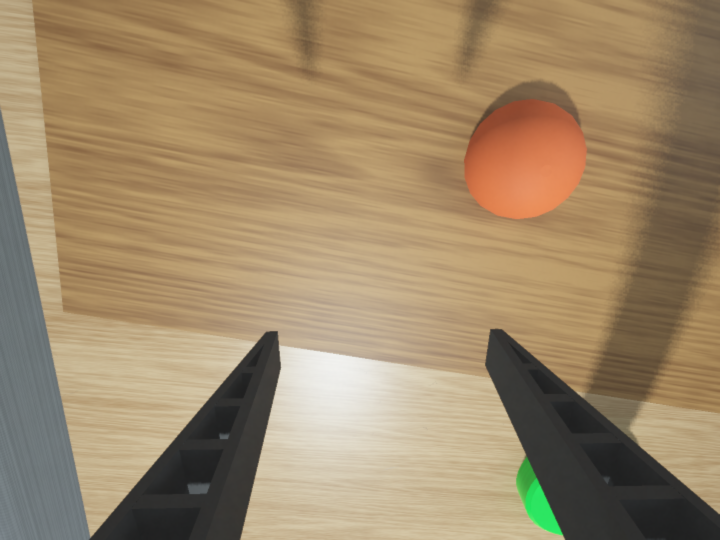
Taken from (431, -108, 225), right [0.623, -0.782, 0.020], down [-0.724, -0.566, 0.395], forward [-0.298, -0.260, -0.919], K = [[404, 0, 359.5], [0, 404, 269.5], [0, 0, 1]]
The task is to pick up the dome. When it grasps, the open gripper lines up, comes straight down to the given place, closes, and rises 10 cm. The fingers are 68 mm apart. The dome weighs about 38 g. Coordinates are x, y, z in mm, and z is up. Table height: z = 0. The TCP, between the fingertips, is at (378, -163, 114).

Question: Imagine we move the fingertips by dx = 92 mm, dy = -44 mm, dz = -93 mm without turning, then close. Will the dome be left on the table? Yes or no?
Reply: Yes

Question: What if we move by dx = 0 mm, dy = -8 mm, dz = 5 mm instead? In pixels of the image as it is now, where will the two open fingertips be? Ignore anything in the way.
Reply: (298, 372) and (509, 369)

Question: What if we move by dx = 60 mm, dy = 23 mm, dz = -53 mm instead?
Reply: (340, 136) and (515, 136)
